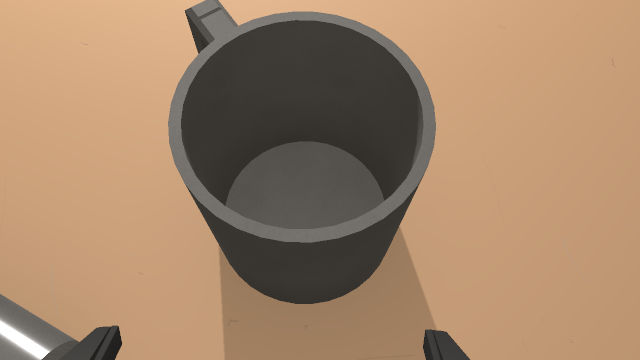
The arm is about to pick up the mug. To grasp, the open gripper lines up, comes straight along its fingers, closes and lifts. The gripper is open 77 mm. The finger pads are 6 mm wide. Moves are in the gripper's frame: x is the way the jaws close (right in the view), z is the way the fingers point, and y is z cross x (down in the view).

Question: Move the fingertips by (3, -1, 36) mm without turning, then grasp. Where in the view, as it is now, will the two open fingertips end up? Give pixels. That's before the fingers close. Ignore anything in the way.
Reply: (171, 250) and (413, 253)

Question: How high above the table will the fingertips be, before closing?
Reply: 47 mm

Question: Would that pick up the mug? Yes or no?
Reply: No
